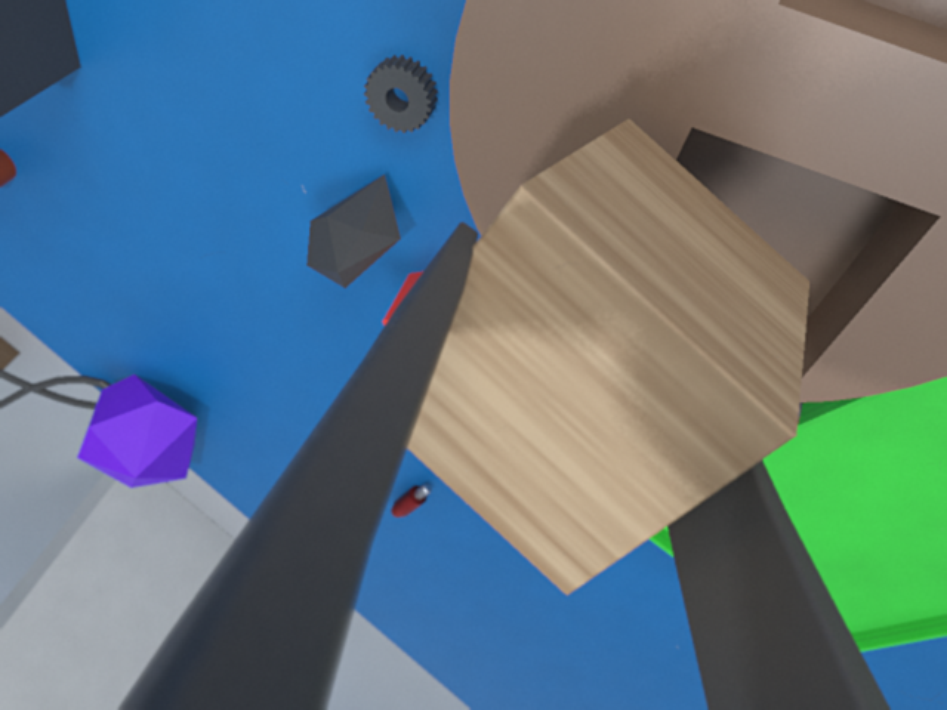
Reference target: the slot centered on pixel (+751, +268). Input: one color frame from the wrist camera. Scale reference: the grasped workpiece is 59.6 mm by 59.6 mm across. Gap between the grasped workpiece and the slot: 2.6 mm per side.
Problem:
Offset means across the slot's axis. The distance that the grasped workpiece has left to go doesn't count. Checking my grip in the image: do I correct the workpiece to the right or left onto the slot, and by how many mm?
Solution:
Right, 29.4 mm

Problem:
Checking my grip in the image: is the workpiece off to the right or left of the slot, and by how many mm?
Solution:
Left, 29.4 mm

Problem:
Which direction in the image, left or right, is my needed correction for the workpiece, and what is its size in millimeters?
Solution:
Right, 29.4 mm

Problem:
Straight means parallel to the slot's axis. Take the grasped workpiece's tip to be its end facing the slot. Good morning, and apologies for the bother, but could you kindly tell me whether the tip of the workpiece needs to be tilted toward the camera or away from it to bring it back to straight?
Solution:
Toward

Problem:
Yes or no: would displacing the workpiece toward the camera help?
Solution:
No

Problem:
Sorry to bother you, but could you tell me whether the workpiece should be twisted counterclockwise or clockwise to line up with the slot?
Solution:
Counterclockwise

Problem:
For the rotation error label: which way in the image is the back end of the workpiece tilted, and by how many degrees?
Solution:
Left, 7°
